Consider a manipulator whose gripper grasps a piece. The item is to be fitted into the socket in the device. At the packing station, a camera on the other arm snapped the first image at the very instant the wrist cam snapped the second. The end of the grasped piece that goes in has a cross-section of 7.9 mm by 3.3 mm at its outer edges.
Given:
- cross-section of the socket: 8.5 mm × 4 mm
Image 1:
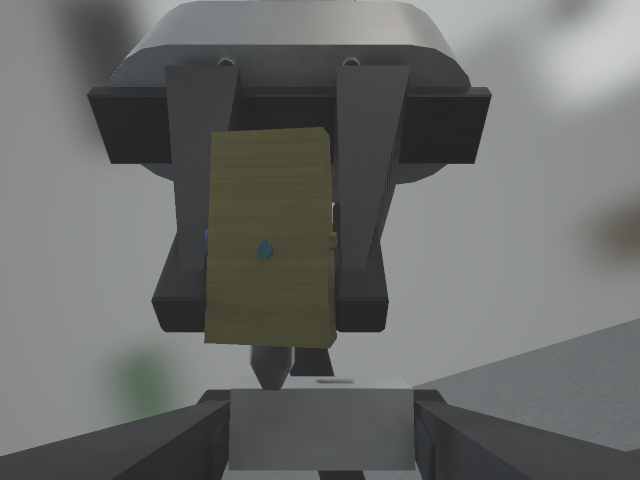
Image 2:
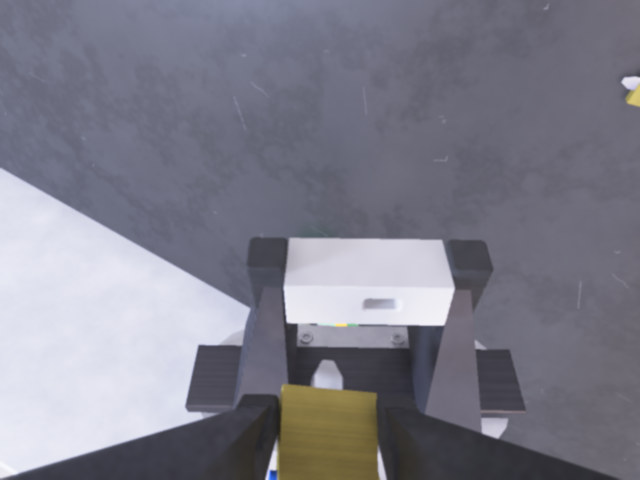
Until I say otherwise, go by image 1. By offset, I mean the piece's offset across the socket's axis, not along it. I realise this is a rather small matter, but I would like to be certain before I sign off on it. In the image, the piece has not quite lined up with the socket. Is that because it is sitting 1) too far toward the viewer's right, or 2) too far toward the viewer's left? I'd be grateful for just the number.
2
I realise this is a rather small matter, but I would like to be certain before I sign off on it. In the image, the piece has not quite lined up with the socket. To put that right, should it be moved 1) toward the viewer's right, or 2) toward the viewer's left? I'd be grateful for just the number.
1
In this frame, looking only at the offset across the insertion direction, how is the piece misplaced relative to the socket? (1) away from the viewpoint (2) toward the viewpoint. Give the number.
2
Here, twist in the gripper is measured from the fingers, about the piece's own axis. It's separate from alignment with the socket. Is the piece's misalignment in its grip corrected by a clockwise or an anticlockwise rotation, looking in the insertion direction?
Anticlockwise
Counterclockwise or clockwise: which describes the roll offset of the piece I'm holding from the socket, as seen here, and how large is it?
Clockwise, 11°.
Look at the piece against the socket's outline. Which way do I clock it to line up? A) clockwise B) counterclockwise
B
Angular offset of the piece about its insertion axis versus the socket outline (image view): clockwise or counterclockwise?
clockwise
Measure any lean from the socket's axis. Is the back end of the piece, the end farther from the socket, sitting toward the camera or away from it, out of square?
Toward the camera
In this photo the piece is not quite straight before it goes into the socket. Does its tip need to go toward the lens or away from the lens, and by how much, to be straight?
Toward the lens, 7°
